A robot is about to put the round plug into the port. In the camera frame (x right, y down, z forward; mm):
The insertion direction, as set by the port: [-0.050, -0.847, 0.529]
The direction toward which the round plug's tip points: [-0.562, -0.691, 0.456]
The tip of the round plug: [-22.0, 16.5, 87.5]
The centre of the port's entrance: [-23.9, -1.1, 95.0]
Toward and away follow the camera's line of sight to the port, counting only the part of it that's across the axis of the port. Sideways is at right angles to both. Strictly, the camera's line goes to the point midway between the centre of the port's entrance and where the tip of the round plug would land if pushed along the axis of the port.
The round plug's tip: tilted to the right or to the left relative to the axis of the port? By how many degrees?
left, 30 degrees
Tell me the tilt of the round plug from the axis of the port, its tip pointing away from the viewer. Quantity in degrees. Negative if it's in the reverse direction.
10
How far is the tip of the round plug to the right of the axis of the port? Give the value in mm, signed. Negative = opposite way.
2
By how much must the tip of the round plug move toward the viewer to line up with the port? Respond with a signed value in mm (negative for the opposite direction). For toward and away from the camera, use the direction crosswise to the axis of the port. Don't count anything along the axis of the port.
3
